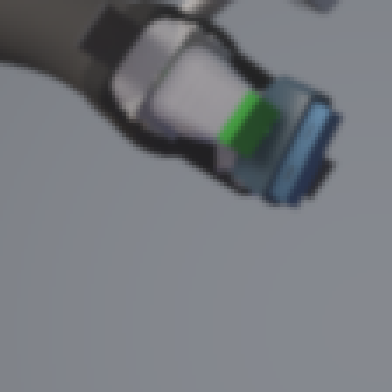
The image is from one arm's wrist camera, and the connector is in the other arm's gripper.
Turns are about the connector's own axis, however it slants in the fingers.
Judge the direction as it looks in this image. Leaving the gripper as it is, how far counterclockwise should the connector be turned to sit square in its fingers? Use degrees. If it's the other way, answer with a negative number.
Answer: -10
